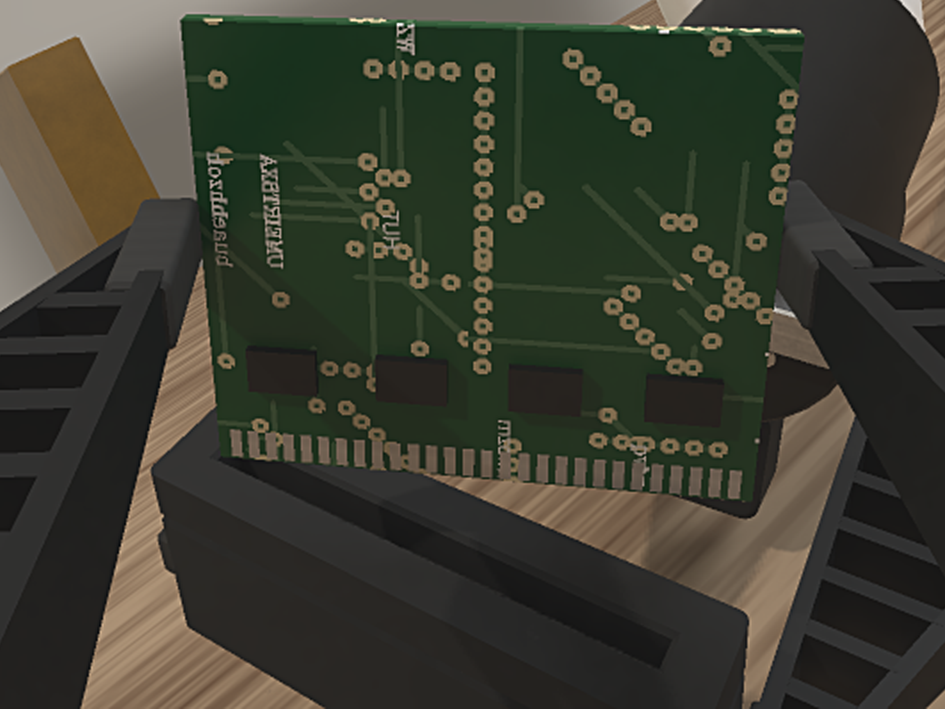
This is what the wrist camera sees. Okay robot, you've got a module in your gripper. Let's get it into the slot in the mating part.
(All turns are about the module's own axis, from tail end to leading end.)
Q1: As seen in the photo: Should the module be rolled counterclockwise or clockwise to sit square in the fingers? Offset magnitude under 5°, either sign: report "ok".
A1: Counterclockwise
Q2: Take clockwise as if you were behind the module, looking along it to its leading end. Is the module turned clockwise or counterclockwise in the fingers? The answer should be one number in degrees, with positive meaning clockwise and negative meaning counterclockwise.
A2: 10
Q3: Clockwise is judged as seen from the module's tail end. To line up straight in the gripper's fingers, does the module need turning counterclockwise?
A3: Yes
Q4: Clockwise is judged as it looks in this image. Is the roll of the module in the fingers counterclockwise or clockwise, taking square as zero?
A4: Clockwise
